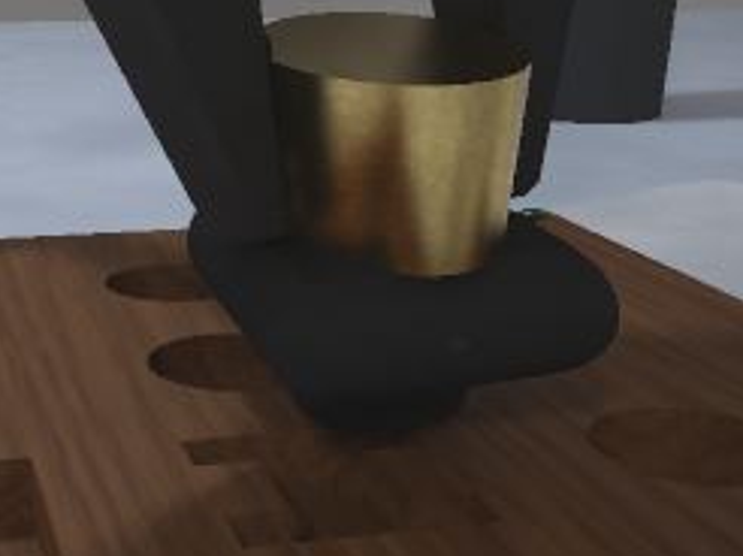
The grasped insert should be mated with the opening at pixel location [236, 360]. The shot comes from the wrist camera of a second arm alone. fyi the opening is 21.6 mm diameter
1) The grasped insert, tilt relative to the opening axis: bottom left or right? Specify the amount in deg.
Right, 3.6°
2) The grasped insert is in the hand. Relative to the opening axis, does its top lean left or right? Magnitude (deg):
Left, 3.6°
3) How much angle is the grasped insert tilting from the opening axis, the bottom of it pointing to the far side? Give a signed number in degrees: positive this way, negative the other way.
+3.9
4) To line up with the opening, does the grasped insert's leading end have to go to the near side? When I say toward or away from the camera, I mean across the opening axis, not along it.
No
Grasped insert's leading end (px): [379, 397]
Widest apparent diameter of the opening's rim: 178 px
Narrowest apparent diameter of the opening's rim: 58 px
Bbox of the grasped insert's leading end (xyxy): [297, 365, 462, 433]
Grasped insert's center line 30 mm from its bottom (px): [379, 121]
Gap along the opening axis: 1.0 mm
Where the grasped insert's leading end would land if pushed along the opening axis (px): [378, 406]
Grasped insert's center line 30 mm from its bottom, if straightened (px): [398, 117]
